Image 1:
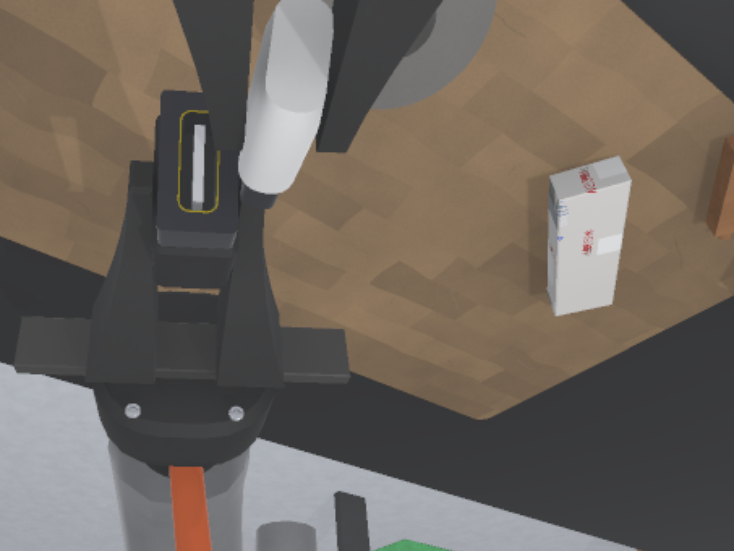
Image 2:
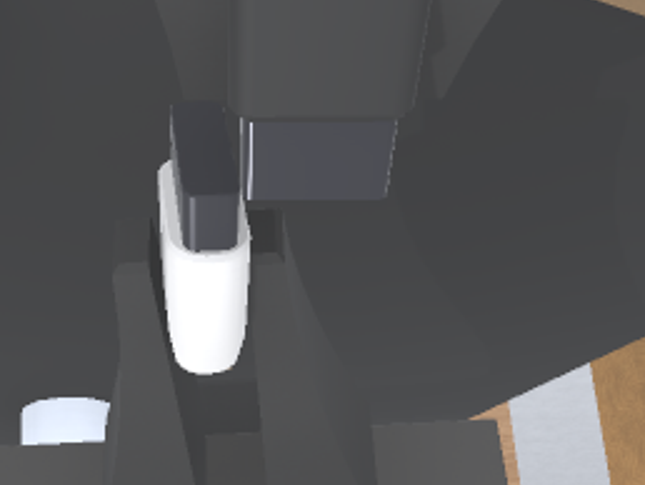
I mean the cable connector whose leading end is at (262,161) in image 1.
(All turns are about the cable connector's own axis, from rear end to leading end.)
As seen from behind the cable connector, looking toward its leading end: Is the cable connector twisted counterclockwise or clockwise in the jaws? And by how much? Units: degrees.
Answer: clockwise, 6.9°
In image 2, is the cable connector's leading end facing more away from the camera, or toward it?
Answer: toward
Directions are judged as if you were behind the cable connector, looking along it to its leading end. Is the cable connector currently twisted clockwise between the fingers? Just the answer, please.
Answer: yes
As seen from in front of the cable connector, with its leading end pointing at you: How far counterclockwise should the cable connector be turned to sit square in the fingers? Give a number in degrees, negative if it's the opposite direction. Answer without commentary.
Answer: -6.9
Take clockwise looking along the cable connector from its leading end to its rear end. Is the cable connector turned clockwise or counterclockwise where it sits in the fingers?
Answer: counterclockwise
